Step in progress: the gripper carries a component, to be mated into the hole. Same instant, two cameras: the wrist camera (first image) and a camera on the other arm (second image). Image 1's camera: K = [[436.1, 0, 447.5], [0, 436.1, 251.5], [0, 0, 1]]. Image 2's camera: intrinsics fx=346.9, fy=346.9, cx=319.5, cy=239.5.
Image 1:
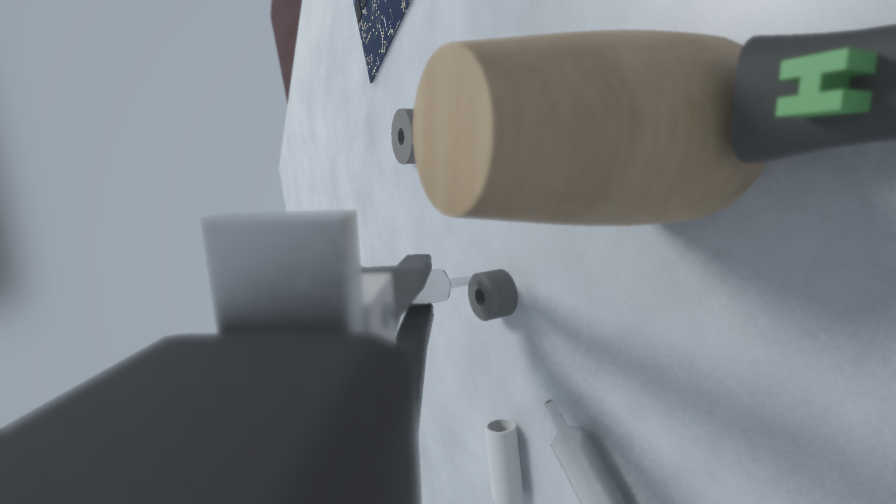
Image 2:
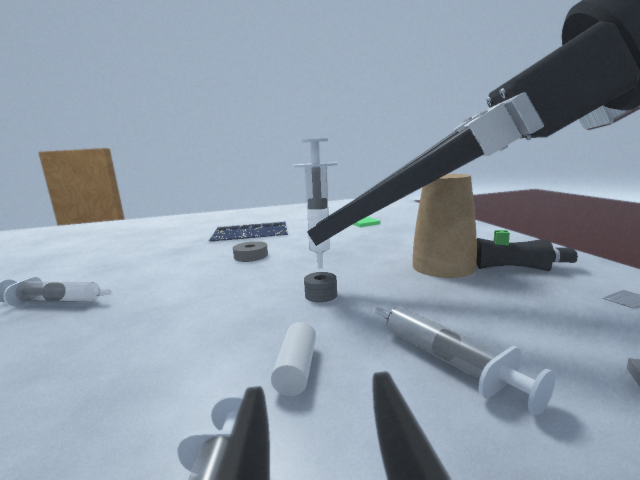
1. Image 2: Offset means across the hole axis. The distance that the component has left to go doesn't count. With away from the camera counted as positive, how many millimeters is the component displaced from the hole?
8.3 mm
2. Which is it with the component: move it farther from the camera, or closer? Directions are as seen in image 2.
Move it closer to the camera, 8.3 mm.
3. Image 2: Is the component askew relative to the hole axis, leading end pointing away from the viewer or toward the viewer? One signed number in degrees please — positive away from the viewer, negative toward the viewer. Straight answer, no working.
-1
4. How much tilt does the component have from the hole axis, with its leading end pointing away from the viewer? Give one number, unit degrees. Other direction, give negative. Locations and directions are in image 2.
-1
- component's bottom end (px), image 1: (470, 280)
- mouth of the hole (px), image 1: (479, 297)
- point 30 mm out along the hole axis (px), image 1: (419, 309)
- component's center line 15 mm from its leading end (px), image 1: (440, 285)
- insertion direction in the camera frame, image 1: [0.88, -0.13, 0.45]
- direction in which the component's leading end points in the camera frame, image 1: [0.88, -0.11, 0.47]
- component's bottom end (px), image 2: (320, 267)
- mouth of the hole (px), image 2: (320, 277)
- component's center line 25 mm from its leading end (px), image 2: (318, 232)
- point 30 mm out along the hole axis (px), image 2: (317, 234)
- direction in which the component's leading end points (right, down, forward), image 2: [0.04, 0.97, 0.25]
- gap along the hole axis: 3.8 mm
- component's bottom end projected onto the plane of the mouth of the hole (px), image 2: (320, 273)
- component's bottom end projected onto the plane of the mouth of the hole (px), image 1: (477, 278)
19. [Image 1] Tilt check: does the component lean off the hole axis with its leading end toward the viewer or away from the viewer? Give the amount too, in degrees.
1° away
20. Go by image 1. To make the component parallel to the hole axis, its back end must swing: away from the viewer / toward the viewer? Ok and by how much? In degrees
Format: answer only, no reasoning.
1° away
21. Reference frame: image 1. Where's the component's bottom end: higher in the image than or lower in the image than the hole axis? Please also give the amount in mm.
8.3 mm higher
